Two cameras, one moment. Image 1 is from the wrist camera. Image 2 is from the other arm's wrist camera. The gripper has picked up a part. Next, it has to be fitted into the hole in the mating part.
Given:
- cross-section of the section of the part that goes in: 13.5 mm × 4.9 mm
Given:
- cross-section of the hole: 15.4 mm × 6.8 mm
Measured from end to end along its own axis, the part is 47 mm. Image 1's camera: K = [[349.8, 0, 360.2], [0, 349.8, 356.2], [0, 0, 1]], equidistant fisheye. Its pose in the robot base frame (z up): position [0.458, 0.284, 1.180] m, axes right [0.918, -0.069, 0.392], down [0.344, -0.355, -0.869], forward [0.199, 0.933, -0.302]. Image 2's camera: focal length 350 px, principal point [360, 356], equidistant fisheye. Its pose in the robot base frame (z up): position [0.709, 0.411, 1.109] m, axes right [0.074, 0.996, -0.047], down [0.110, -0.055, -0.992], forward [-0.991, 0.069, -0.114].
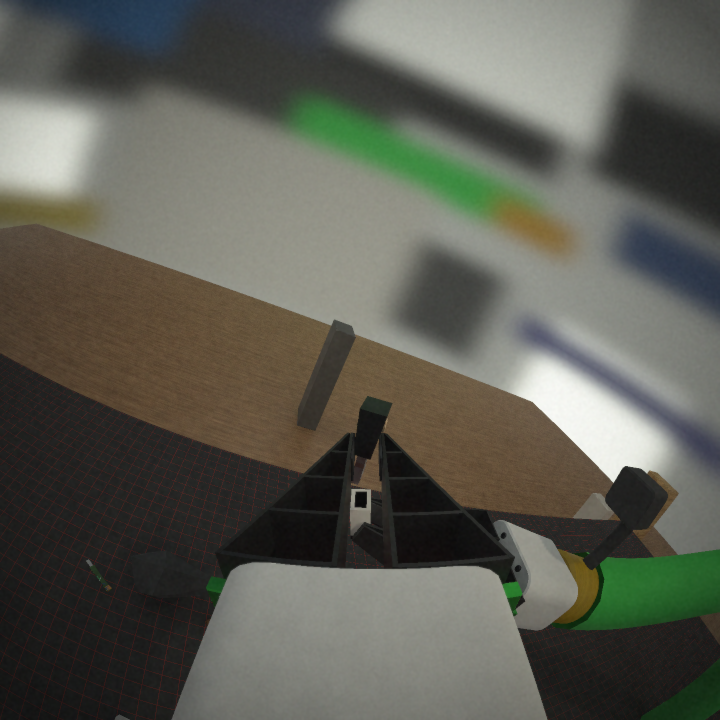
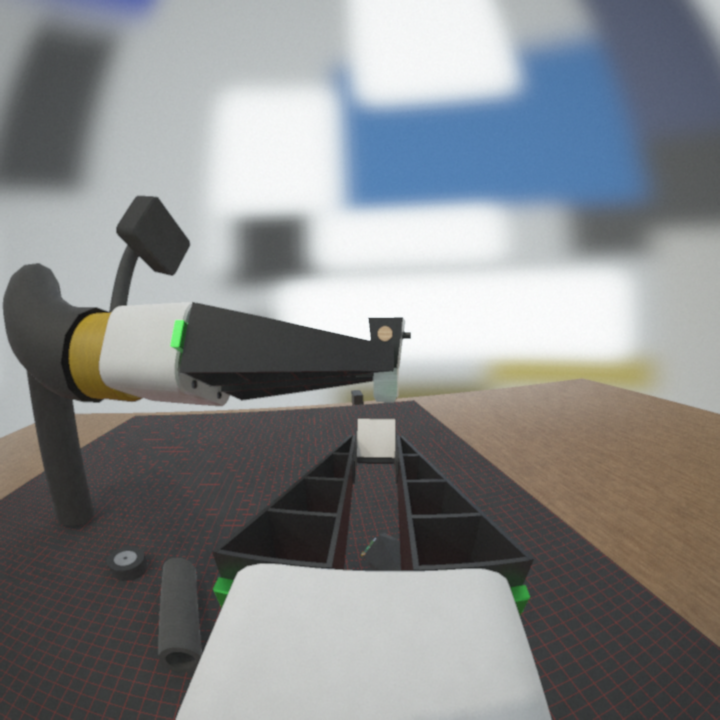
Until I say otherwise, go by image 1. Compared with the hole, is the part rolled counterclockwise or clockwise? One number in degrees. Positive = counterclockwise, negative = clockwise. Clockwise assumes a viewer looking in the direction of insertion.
-11
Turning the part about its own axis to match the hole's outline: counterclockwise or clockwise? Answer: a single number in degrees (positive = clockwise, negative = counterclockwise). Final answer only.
-11
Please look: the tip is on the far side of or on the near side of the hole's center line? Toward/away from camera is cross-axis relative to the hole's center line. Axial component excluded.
Far side
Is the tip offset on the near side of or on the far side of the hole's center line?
Far side
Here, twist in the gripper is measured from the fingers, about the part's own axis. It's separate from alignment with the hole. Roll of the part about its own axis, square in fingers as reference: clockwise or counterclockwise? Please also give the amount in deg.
Clockwise, 11°
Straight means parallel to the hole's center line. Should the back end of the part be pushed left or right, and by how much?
Left, 13°
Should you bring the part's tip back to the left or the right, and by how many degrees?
The right, 13°
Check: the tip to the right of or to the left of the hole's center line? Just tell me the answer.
Left
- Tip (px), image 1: [356, 479]
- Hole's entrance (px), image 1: [360, 499]
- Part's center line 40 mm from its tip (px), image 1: [373, 418]
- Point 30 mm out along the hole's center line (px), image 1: [361, 455]
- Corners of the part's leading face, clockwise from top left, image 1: [355, 474], [361, 475], [357, 484], [351, 482]
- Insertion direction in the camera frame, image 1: [-0.01, 0.97, 0.26]
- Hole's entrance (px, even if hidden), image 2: [376, 420]
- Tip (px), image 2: [385, 402]
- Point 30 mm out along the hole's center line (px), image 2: [377, 367]
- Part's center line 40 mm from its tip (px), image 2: [387, 331]
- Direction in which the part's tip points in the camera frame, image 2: [-0.02, 1.00, -0.06]
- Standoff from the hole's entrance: 11 mm
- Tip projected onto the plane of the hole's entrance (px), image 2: [385, 421]
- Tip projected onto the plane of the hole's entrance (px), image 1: [356, 494]
